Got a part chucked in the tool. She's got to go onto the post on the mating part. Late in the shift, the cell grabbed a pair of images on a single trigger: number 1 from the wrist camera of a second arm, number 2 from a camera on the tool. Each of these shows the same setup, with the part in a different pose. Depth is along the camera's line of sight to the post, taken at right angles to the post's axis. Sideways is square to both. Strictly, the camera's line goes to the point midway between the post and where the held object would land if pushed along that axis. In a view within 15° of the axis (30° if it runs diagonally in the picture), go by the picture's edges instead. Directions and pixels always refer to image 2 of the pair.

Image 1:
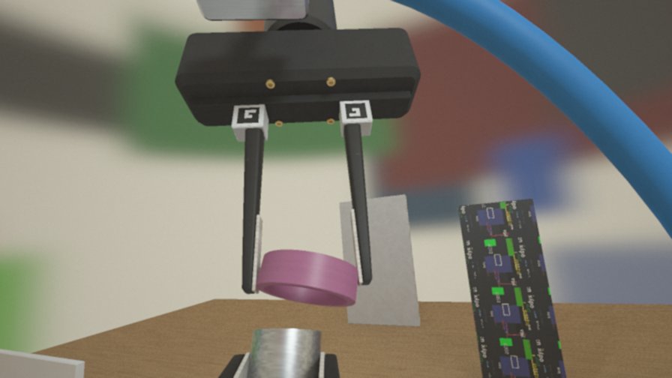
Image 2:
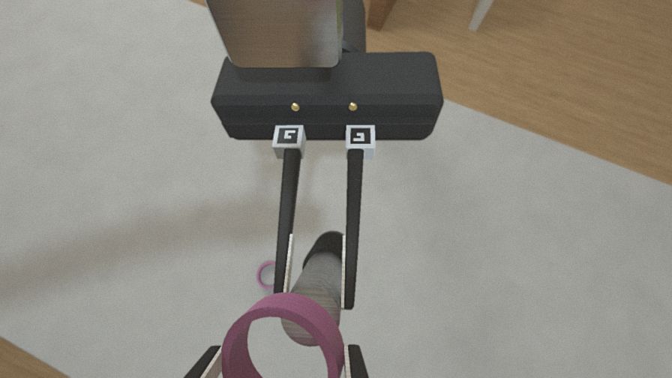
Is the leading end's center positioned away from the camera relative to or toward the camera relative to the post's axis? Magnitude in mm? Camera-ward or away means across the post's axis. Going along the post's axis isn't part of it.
away, 6.6 mm

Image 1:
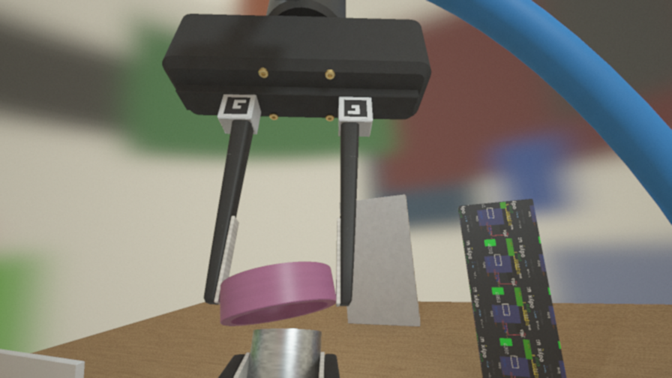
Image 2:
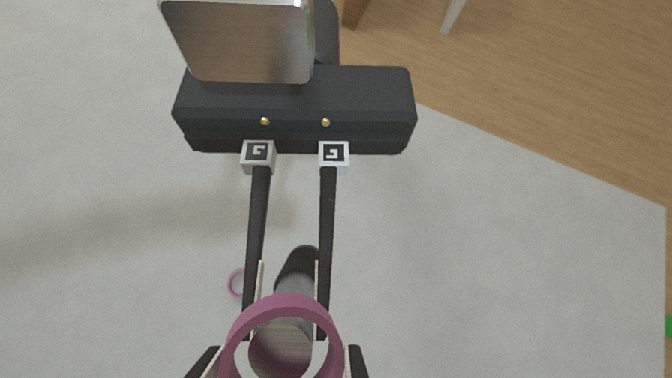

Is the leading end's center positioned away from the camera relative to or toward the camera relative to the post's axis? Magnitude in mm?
toward, 6.4 mm

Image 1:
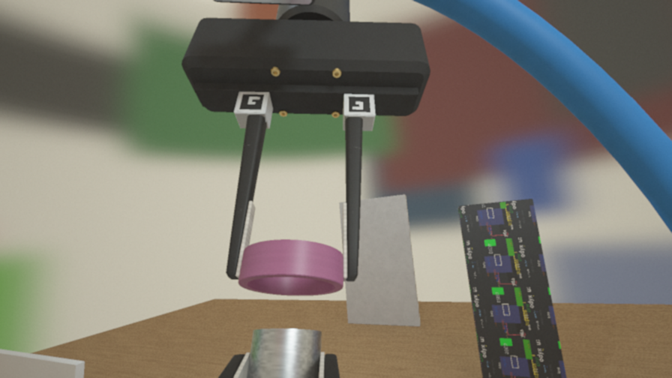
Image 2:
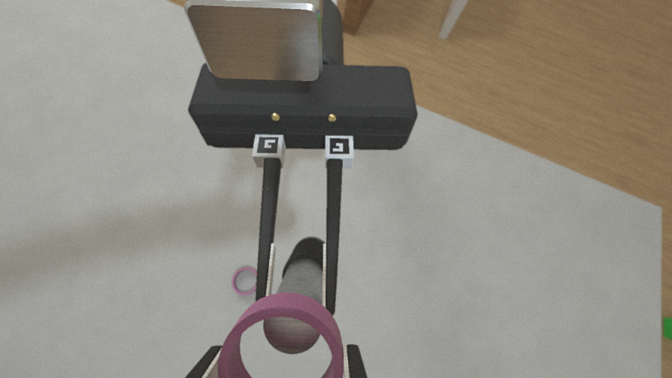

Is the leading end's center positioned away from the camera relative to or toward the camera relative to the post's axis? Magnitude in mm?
0.0 mm

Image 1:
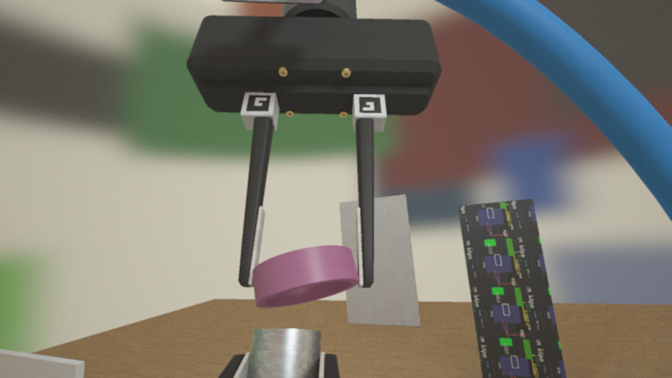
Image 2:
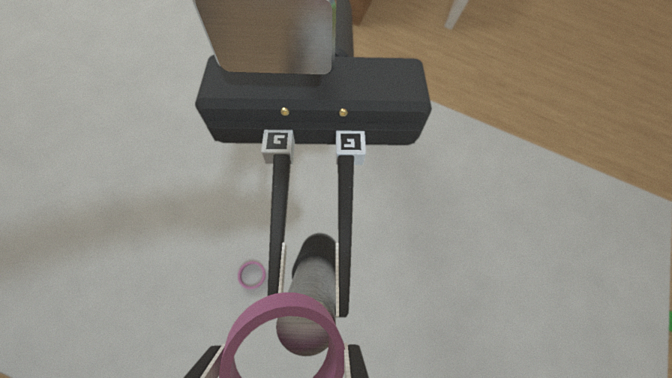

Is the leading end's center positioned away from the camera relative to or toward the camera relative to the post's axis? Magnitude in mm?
away, 1.9 mm

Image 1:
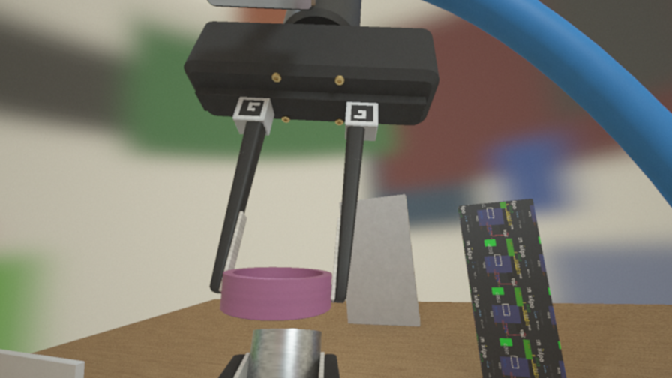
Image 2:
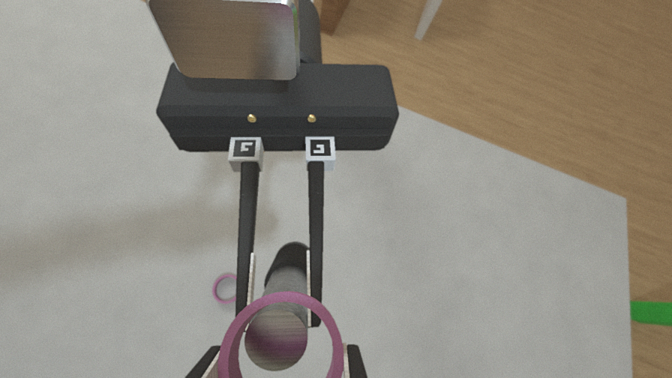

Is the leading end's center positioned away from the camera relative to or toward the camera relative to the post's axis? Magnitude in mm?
toward, 2.0 mm

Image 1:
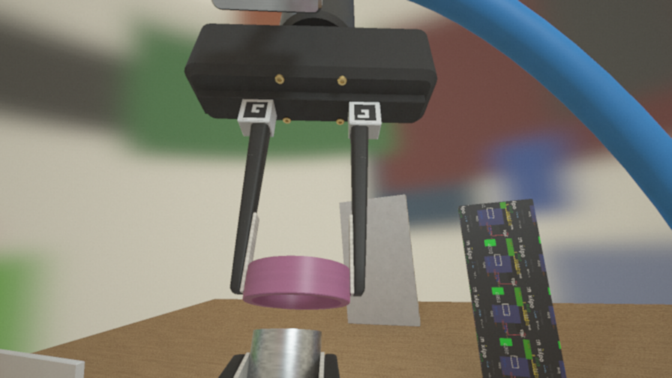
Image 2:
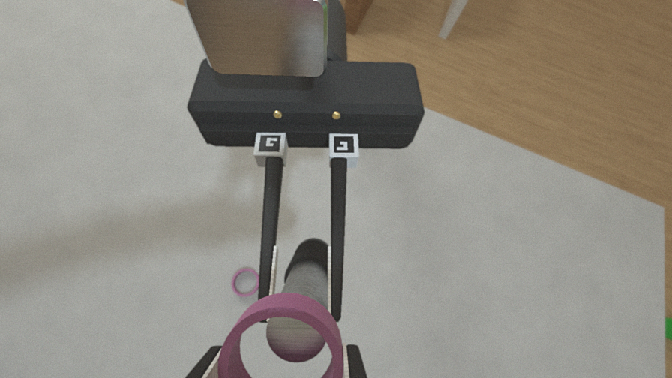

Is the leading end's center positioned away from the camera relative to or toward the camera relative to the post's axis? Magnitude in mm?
away, 0.7 mm
